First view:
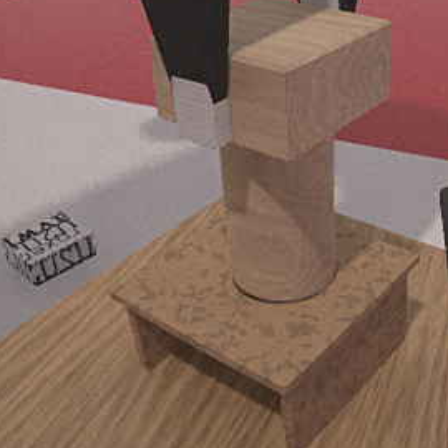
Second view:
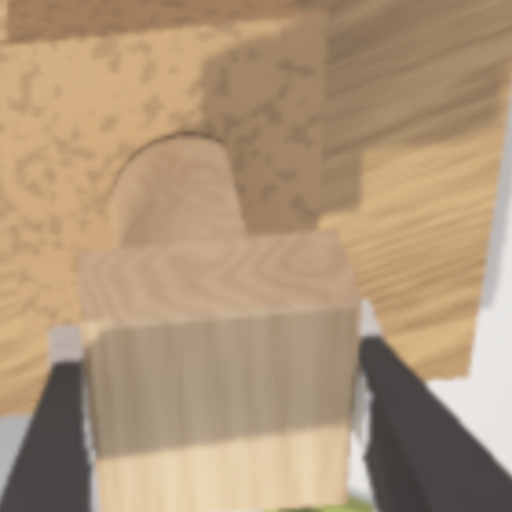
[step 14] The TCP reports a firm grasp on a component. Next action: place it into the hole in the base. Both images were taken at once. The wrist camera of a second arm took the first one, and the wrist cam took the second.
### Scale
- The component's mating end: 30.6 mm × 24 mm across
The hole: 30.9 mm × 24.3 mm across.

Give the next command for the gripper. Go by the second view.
It's lined up and straight, so guide it straight in.
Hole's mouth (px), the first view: (283, 271)
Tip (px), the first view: (283, 267)
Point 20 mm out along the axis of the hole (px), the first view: (279, 213)
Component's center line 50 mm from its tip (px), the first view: (274, 111)
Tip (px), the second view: (183, 204)
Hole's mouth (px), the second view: (183, 200)
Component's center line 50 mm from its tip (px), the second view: (208, 341)
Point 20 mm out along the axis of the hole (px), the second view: (191, 248)
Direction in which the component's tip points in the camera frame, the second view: [-0.02, -0.64, 0.77]
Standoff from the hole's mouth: 1.5 mm
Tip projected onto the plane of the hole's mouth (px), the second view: (182, 200)
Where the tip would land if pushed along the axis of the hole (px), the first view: (283, 271)
